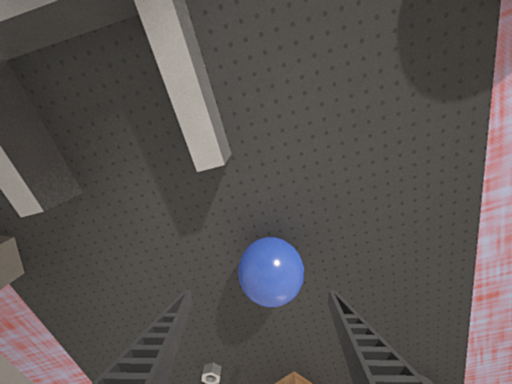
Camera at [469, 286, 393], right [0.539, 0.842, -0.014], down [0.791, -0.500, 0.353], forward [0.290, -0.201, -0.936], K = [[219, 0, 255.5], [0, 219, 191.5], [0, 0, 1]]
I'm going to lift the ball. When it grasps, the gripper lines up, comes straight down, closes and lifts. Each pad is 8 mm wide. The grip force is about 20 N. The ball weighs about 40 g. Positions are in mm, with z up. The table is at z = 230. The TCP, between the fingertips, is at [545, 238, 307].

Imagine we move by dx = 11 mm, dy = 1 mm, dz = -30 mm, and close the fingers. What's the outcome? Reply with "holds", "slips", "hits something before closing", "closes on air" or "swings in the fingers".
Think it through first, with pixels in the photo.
Open fingertips: [216, 269] and [324, 269]
Their height above the table: 47 mm
Way in: clear.
Between the pads: nothing. They close 2 mm short of it.
Answer: closes on air
